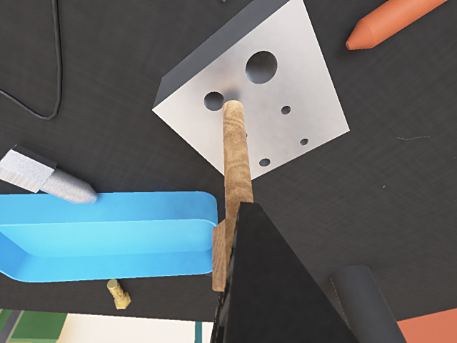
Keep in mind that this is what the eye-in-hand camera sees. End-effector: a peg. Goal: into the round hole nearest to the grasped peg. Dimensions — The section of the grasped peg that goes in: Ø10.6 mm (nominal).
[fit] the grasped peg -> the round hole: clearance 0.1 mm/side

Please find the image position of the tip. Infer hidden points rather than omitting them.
(232, 107)
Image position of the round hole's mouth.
(214, 101)
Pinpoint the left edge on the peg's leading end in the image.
(224, 108)
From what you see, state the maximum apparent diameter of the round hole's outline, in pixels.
21
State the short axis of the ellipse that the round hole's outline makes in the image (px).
19
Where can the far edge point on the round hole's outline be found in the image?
(215, 110)
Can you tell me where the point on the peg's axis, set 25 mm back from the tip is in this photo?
(235, 145)
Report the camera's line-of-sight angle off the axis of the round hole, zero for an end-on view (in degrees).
28.1
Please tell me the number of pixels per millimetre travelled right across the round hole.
1.9
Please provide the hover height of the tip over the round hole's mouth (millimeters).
5.2
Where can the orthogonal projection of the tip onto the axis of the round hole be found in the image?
(214, 106)
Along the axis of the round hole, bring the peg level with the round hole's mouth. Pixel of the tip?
(231, 102)
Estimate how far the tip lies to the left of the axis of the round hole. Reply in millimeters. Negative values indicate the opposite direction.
-8.9
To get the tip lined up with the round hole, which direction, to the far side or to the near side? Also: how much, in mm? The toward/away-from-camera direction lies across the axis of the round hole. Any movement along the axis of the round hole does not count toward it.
1.7 mm to the near side
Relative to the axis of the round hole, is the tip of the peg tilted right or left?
right
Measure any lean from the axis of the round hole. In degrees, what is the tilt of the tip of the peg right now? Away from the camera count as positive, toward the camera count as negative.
-11.4°
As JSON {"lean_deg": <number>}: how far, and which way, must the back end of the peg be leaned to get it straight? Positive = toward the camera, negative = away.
{"lean_deg": 11.4}
